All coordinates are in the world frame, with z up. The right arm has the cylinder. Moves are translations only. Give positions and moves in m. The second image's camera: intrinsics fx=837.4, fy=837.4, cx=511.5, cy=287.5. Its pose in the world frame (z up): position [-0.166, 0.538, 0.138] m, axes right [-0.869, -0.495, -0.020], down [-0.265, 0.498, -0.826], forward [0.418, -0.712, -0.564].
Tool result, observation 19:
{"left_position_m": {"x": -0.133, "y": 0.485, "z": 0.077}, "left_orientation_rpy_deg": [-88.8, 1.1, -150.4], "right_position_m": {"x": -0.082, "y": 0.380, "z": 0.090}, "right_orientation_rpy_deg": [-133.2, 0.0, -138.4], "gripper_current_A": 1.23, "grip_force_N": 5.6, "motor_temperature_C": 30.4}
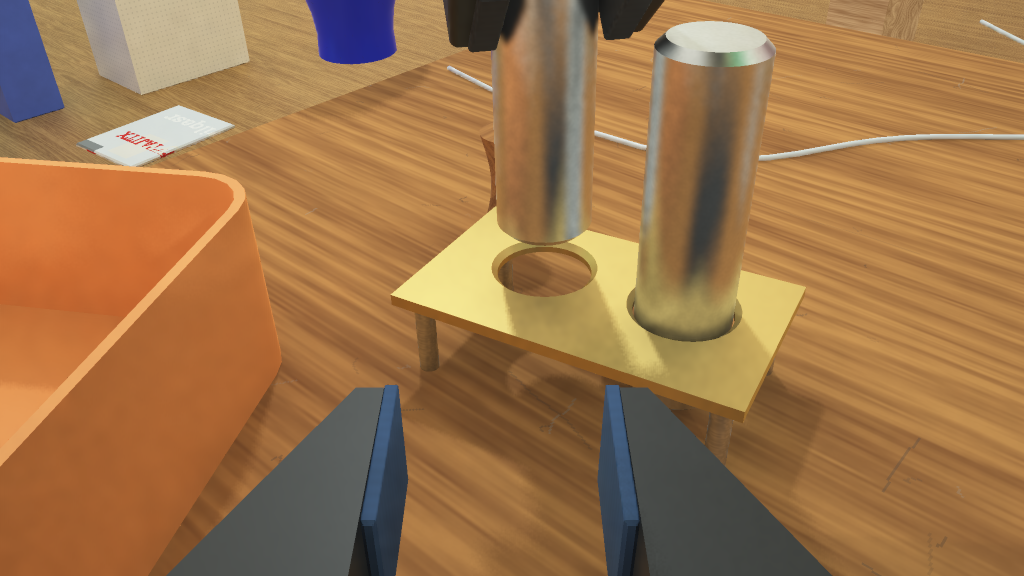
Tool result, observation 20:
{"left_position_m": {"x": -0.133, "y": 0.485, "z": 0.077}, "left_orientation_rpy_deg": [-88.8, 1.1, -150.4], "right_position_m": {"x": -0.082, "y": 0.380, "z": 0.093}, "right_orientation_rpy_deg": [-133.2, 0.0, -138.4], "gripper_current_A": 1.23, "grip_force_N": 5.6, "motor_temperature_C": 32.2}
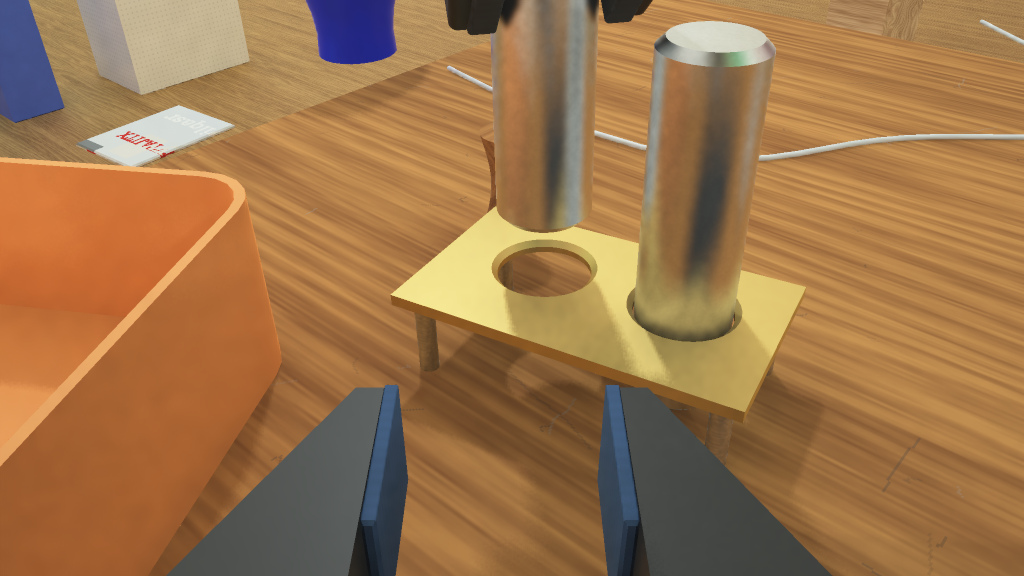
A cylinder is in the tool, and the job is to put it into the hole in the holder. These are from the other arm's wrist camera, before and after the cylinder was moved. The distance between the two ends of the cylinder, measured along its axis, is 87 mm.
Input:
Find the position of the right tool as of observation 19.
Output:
{"x": -0.082, "y": 0.380, "z": 0.090}
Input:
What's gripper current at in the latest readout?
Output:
1.23 A
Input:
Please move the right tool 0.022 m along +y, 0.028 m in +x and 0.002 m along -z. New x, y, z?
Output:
{"x": -0.054, "y": 0.402, "z": 0.091}
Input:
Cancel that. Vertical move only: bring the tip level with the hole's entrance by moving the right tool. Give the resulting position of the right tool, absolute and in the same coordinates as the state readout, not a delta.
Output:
{"x": -0.082, "y": 0.380, "z": 0.078}
